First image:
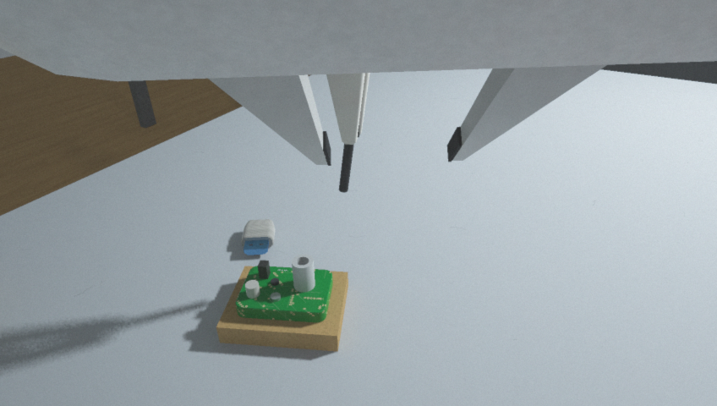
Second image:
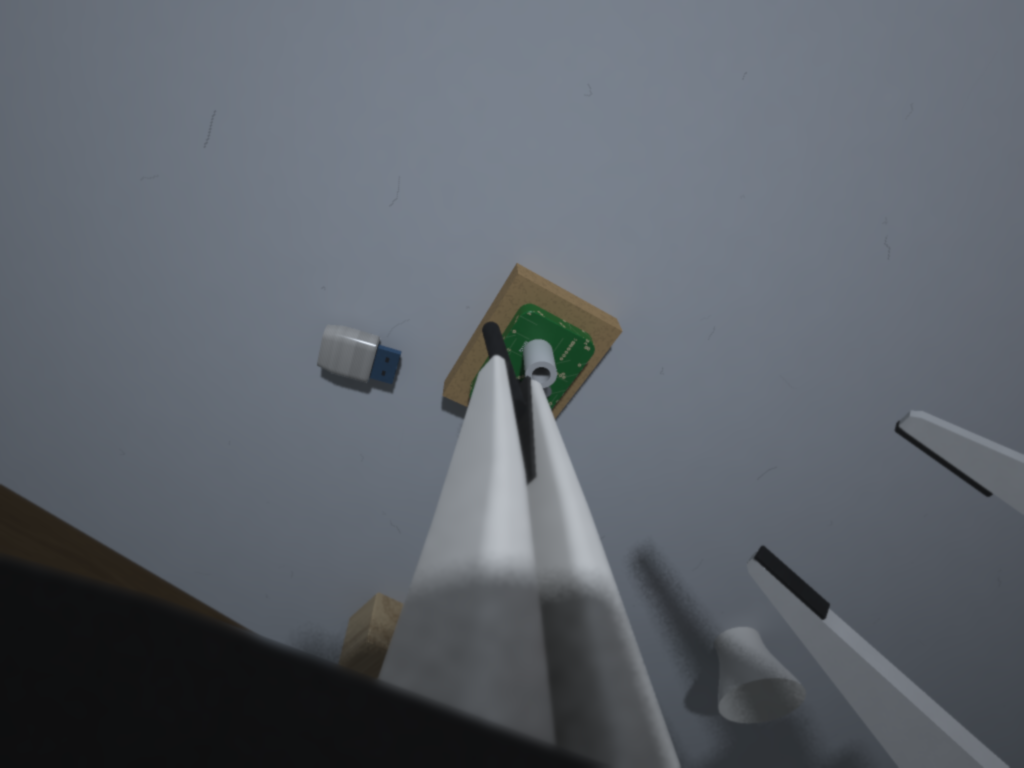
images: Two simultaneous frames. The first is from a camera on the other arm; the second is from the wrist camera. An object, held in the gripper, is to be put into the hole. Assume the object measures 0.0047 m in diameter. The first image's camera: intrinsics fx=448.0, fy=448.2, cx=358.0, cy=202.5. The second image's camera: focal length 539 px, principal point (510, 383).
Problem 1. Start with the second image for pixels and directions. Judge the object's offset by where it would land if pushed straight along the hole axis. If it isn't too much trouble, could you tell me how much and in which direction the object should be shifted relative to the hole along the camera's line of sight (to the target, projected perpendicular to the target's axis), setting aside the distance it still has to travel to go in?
30.3 mm away from the camera
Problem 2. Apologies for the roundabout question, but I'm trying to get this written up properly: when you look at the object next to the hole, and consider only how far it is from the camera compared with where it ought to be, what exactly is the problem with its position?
It's too close to the camera
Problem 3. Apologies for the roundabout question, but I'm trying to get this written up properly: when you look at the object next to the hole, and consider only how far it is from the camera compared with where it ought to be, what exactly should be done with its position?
Move it farther from the camera
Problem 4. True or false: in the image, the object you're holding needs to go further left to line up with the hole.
False
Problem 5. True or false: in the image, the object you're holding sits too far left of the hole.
True
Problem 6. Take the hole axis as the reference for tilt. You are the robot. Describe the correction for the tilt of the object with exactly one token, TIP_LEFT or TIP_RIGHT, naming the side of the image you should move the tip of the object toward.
TIP_RIGHT
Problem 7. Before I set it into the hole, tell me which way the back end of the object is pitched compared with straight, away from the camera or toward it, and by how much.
Toward the camera by 4°
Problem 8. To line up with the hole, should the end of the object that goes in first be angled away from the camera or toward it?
toward
